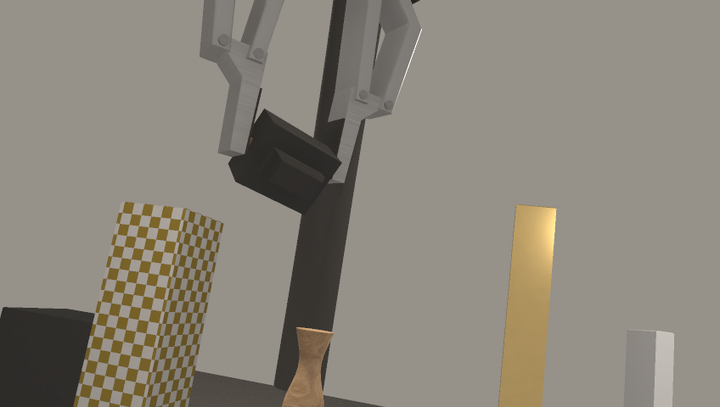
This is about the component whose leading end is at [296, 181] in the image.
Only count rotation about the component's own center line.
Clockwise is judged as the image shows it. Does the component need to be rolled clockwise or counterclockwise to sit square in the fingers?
counterclockwise

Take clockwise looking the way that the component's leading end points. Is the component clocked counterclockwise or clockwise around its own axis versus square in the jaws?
counterclockwise

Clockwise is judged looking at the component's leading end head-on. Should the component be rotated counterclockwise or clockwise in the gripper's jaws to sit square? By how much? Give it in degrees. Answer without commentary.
counterclockwise, 12.2°

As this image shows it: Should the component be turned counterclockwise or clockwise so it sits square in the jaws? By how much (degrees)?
counterclockwise, 12.2°
